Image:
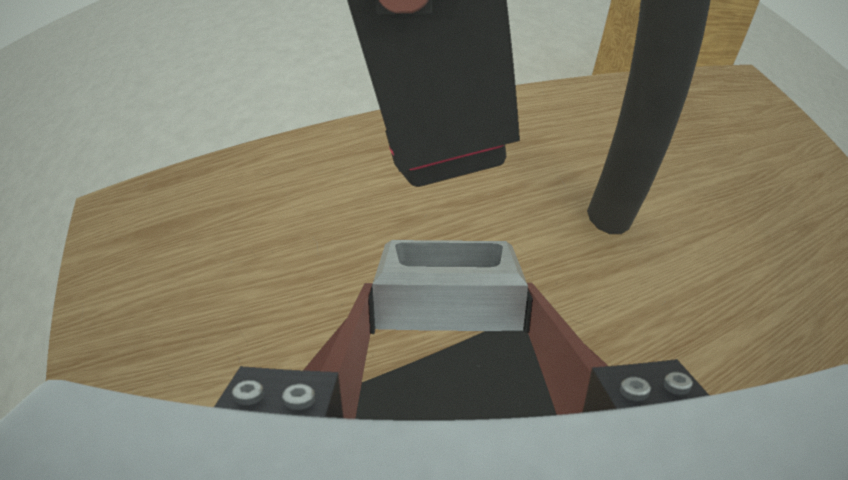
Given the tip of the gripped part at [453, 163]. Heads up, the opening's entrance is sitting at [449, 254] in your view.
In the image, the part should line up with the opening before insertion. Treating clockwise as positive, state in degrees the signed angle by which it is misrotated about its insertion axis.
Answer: -11°

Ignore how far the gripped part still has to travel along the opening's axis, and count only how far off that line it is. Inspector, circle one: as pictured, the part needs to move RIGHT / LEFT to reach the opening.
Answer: Left

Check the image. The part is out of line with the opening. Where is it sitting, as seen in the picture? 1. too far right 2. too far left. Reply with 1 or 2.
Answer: 1

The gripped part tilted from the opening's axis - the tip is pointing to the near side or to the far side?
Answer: Far side

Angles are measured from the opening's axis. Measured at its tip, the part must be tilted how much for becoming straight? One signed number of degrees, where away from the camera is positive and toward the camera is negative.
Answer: -17°
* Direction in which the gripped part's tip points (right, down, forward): [0.20, 0.78, 0.59]
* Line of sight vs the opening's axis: 67 deg
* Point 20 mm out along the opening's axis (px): [450, 185]
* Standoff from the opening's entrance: 26 mm
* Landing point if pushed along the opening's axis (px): [452, 254]
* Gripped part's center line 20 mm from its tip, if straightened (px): [454, 87]
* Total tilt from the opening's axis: 20 deg
